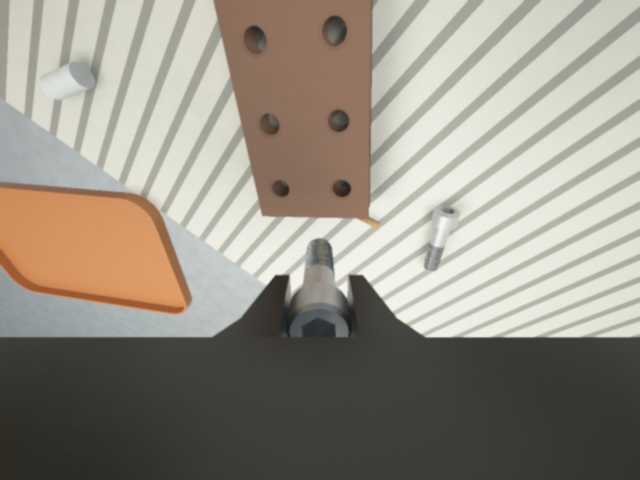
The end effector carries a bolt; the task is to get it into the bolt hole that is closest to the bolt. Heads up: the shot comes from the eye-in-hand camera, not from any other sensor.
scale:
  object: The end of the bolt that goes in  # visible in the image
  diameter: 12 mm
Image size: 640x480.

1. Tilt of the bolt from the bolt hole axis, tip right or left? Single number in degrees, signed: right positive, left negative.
-7
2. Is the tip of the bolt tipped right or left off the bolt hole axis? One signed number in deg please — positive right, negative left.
-7
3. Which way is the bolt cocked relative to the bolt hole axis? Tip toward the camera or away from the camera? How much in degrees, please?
14 degrees away
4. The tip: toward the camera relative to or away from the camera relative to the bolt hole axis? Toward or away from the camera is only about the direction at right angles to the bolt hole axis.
toward
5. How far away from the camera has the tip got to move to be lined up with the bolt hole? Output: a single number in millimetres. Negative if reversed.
5.2
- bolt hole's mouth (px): [341, 189]
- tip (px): [319, 249]
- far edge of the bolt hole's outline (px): [339, 197]
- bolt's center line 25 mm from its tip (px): [319, 277]
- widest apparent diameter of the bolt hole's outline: 19 px
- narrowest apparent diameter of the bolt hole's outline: 17 px
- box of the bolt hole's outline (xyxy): [332, 180, 351, 197]
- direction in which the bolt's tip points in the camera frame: [0.00, -0.39, 0.92]
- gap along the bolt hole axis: 76.8 mm
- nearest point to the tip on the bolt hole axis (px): [320, 259]
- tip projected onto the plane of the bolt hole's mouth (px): [341, 181]
